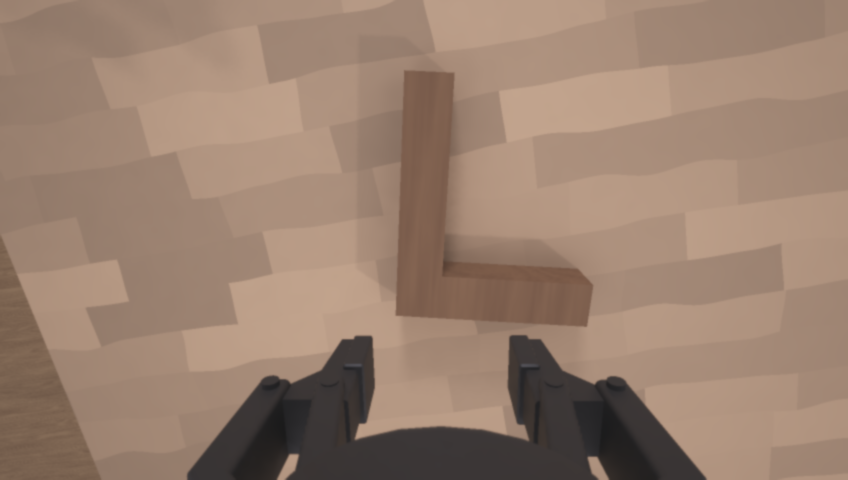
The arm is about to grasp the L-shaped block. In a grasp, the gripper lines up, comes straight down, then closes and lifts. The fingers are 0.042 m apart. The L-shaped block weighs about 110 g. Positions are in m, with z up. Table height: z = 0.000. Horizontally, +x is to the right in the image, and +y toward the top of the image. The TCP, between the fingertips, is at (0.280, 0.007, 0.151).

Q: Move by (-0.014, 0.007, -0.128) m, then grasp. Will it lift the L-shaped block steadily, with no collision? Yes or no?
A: Yes
